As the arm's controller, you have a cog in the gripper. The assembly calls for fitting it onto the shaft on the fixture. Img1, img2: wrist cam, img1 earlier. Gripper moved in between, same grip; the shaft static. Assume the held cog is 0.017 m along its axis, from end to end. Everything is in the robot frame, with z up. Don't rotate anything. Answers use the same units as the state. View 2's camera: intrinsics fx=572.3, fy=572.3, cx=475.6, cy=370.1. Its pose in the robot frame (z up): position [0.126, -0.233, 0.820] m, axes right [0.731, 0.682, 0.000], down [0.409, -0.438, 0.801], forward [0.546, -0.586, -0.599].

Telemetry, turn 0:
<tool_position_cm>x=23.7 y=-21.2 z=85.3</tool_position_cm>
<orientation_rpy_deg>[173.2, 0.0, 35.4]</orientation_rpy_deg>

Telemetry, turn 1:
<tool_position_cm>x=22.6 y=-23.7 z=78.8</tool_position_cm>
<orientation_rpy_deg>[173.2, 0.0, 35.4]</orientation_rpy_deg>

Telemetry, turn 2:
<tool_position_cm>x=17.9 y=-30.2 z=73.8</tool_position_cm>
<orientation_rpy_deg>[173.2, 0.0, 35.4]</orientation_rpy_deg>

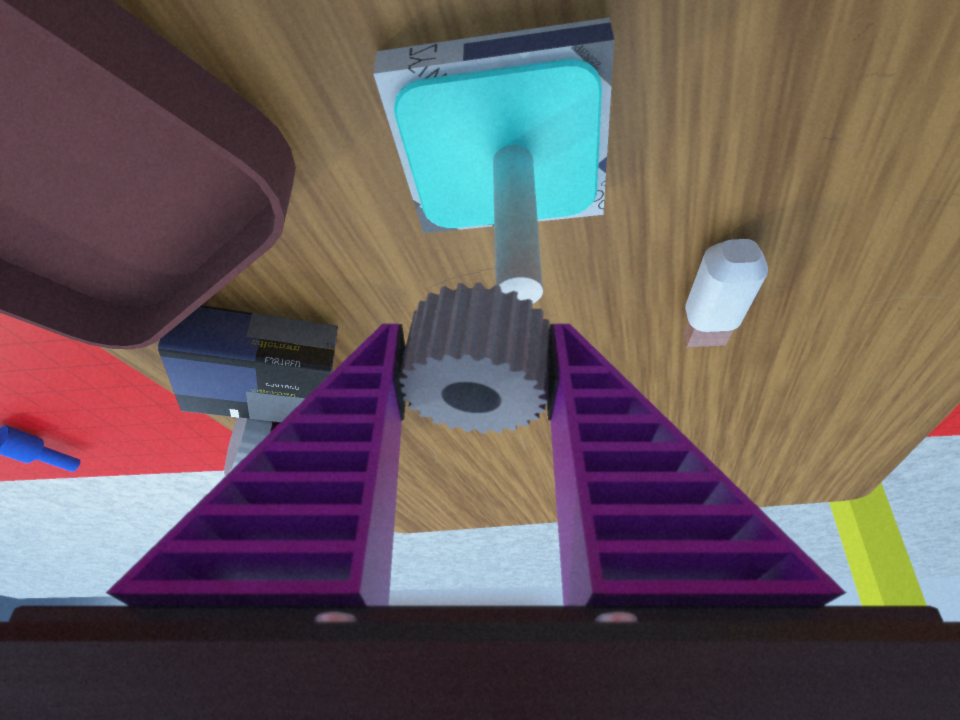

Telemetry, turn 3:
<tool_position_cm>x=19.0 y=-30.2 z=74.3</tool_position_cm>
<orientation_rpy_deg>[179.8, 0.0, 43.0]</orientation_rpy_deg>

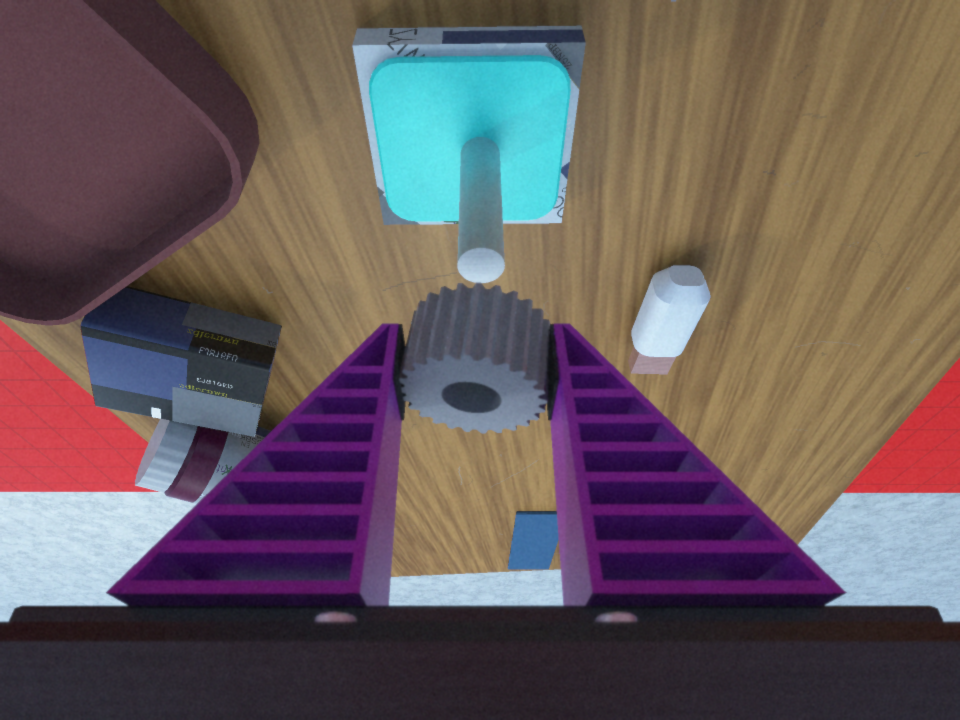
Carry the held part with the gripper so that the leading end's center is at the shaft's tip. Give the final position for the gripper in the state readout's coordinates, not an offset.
x=19.0 y=-30.2 z=72.3

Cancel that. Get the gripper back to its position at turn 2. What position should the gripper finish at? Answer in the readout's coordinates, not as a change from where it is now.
x=17.9 y=-30.2 z=73.8

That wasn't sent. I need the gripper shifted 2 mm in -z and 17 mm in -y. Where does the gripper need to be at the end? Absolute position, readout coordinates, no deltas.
x=19.0 y=-31.9 z=74.1
